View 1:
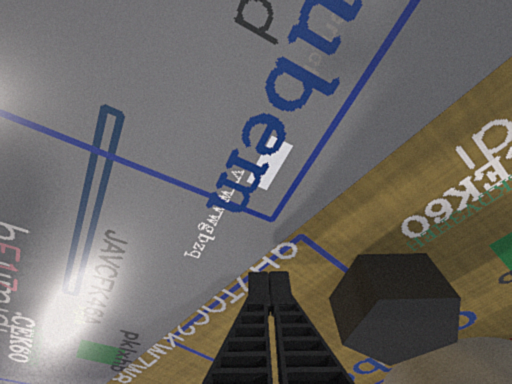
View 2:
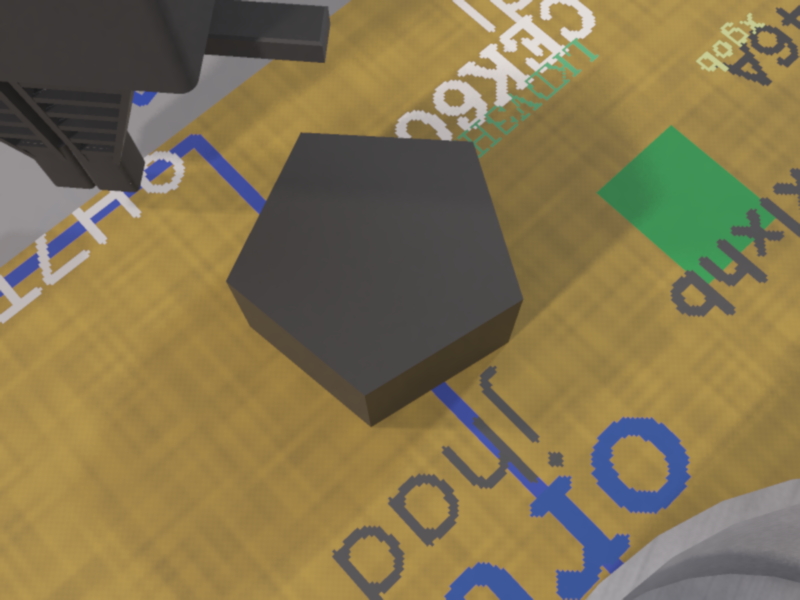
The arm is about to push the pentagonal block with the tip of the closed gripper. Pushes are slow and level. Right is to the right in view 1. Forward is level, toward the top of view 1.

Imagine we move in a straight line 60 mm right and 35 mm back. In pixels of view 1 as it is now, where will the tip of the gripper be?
[367, 316]

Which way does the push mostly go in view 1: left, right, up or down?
right

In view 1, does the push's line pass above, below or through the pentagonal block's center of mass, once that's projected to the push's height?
Below it

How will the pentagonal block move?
It slides, and turns counterclockwise by about 35° (seen from above).

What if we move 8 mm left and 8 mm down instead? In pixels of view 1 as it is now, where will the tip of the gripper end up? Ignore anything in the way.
[252, 266]

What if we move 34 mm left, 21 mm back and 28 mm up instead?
[199, 353]

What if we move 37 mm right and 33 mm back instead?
[330, 314]

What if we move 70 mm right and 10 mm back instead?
[393, 287]

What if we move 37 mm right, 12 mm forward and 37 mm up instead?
[367, 328]
